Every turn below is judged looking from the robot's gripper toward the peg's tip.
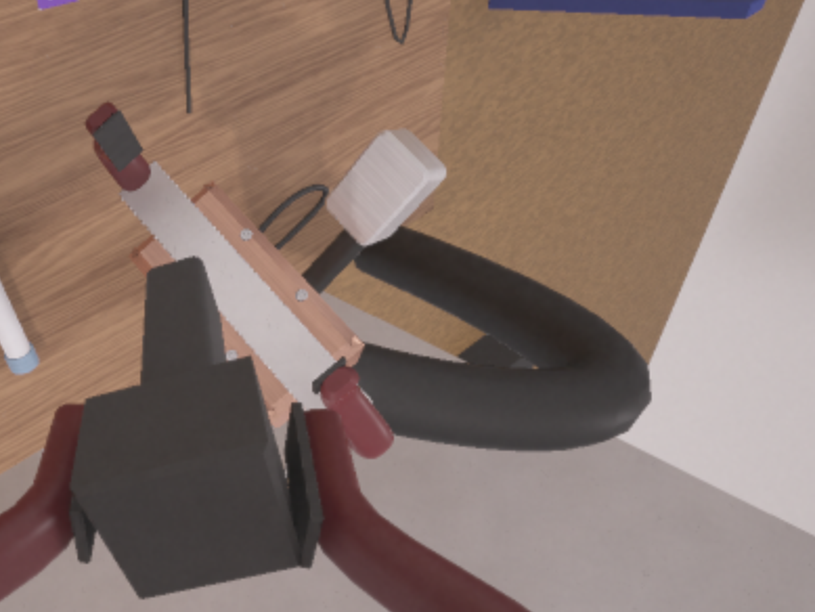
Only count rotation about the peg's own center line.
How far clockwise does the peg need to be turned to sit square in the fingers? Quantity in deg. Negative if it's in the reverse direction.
17
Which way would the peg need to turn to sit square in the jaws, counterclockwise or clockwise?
Clockwise
